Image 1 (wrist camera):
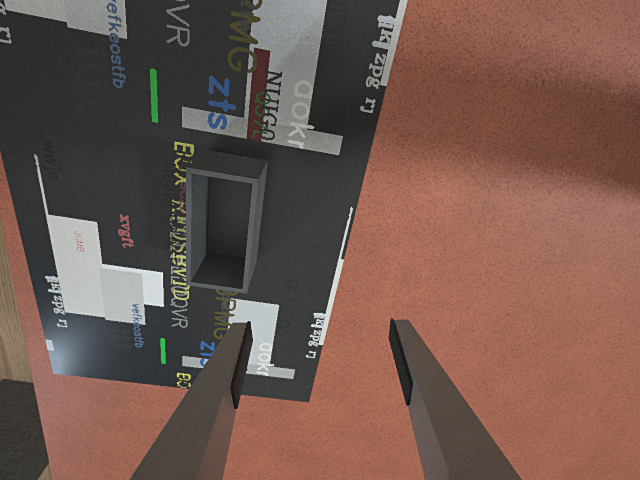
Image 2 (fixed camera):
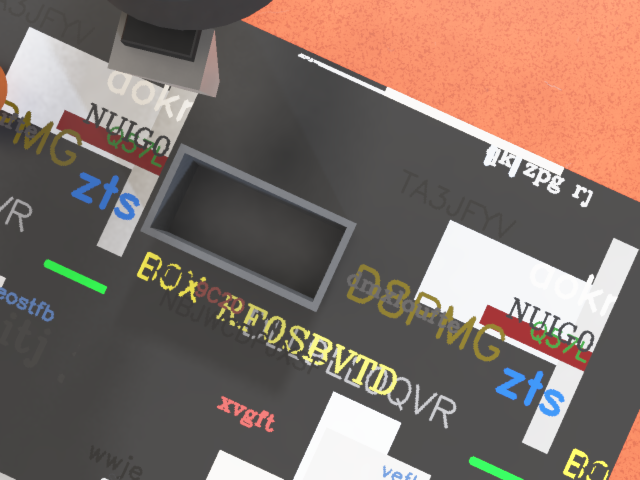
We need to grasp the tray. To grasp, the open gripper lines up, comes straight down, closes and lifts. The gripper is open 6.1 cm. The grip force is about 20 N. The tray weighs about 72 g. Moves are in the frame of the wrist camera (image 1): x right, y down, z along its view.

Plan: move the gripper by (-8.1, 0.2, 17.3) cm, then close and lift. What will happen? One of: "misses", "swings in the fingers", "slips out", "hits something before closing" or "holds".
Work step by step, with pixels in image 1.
Open fingertips: (202, 284) and (266, 283)
Their height above the table: 3.3 cm
Way in: clear.
The fingers overlap it by 2.1 cm from their tips.
They meet a corner or a slope.
That's too steep for friction to hold.
Answer: slips out
